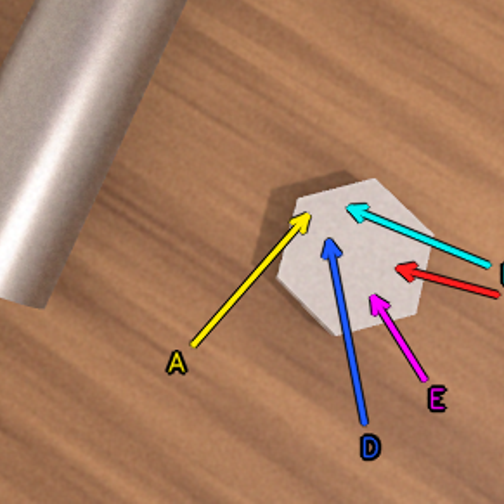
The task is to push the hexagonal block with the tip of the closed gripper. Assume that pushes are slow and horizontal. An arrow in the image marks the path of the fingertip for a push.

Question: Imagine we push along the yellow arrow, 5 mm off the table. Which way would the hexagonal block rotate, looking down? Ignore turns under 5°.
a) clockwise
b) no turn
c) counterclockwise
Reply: a
